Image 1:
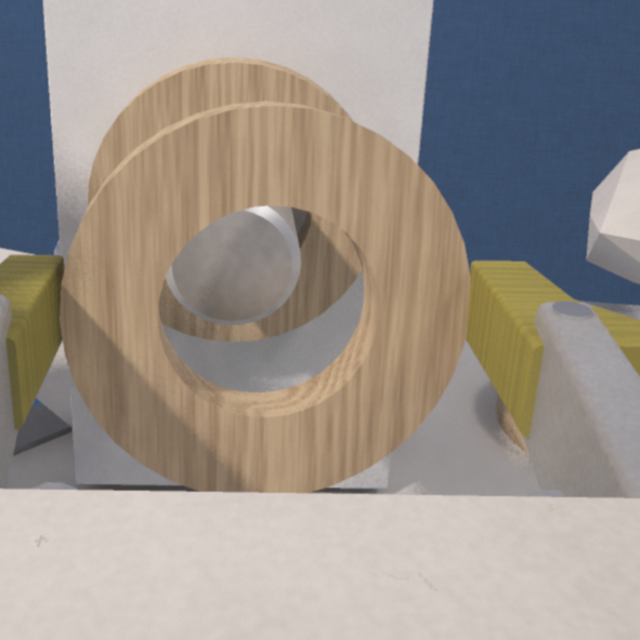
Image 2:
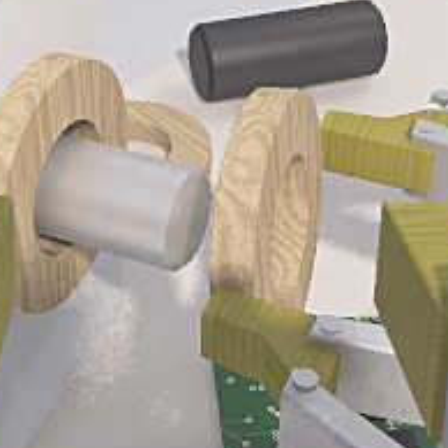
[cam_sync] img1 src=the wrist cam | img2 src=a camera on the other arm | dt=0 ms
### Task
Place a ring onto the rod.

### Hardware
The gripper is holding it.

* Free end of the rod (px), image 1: (231,266)
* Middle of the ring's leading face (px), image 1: (262,296)
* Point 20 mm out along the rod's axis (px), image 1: (230,315)
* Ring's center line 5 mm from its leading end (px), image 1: (266,306)
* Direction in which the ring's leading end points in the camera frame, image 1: [-0.09, -0.25, 0.96]
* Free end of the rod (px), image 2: (193,221)
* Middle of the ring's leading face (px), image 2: (251,223)
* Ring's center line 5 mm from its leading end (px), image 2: (273,226)
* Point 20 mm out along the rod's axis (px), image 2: (277,244)
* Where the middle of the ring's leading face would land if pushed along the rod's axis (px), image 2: (202,210)
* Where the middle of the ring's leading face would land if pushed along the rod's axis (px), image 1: (260,268)
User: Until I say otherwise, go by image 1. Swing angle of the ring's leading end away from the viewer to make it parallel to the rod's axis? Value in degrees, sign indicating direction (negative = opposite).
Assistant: -6
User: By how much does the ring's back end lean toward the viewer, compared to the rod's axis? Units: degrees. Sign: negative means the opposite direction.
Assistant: 6
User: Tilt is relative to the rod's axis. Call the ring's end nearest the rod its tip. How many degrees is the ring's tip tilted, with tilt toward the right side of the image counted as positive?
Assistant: -6°
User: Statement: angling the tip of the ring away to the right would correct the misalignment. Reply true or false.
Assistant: true
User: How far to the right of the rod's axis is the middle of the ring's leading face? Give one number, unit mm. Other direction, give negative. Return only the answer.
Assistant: 5.0
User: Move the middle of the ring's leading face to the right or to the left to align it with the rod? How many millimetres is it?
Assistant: 5.0 mm left
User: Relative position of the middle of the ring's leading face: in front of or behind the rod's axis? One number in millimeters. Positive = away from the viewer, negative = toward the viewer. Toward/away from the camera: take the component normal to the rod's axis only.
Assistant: 0.6
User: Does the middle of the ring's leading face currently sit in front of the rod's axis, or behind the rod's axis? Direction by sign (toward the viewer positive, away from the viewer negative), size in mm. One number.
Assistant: -0.6
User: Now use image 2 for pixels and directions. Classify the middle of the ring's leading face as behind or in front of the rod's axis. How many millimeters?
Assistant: 4.0 mm behind
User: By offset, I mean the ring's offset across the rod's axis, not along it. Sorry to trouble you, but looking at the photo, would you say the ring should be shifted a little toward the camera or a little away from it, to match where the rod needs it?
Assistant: toward
